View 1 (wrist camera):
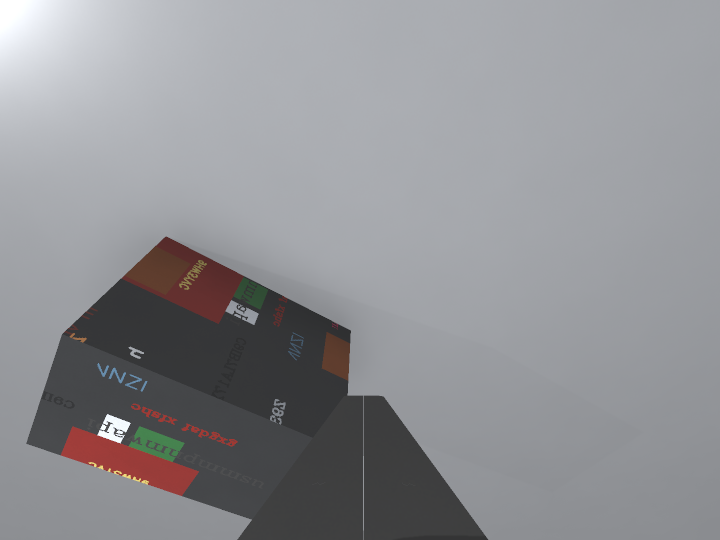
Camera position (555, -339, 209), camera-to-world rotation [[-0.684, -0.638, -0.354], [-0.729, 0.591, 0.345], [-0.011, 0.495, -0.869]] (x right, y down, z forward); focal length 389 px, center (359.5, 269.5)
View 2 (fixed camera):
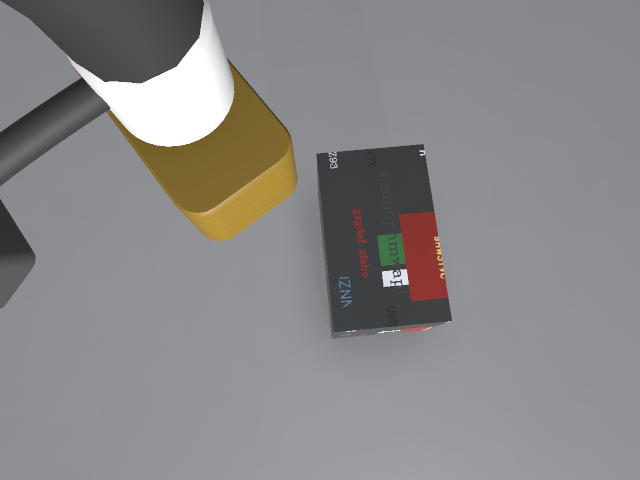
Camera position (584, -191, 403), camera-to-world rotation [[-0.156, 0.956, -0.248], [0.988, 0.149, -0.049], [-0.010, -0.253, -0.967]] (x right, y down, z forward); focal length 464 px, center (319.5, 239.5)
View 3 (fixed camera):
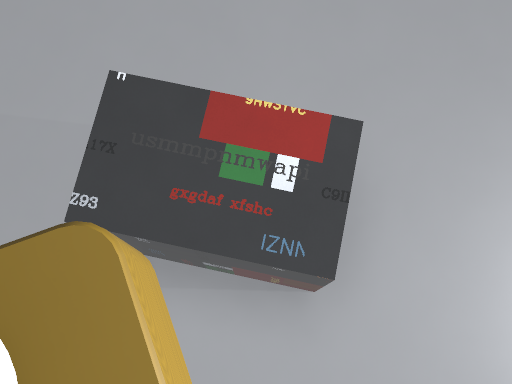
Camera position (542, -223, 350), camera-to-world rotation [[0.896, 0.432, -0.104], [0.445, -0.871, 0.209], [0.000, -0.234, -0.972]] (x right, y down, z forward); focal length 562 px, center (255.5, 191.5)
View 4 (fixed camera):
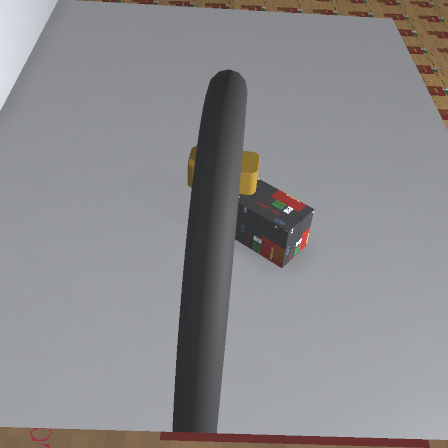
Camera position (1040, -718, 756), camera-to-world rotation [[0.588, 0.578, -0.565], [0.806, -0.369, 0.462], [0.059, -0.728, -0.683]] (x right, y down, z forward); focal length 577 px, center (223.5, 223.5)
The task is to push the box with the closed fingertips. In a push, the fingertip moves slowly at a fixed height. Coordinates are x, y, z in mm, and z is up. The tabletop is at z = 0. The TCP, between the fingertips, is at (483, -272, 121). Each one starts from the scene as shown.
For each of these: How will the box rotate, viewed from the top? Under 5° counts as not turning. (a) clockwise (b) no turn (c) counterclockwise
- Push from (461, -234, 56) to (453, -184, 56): a
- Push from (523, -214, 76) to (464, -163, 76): a
